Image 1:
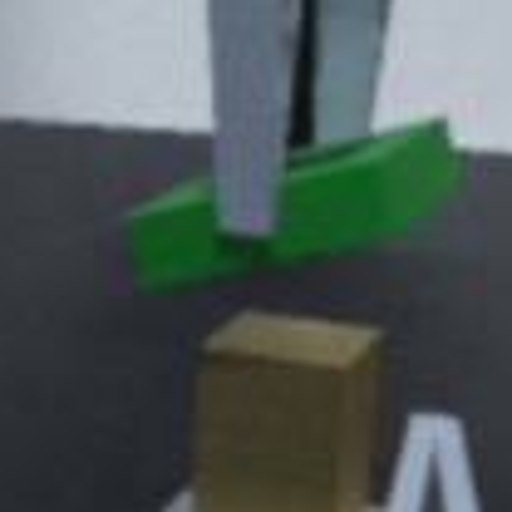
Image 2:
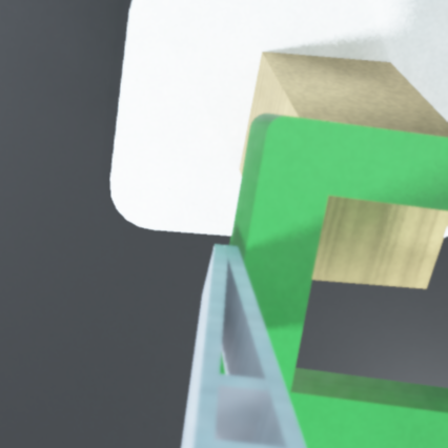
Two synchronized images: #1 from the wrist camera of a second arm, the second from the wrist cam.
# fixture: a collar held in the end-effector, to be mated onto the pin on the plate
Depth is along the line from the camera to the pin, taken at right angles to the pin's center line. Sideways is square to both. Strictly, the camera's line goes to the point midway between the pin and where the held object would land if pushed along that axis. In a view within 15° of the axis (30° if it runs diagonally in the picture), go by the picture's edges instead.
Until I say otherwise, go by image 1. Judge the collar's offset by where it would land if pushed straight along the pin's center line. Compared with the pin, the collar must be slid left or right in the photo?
Left

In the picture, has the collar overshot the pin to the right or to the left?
It has overshot to the right.

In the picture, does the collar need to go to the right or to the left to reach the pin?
It needs to go to the left.

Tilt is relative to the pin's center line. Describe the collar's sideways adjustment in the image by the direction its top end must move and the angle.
Right, 19°

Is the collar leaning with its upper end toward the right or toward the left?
Its upper end is leaning toward the left.

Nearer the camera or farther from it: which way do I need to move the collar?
Farther from it.

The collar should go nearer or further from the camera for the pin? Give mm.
Further, 3.6 mm.

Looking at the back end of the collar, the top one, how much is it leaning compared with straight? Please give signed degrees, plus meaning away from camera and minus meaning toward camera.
+4°

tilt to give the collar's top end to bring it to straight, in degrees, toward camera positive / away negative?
+4°
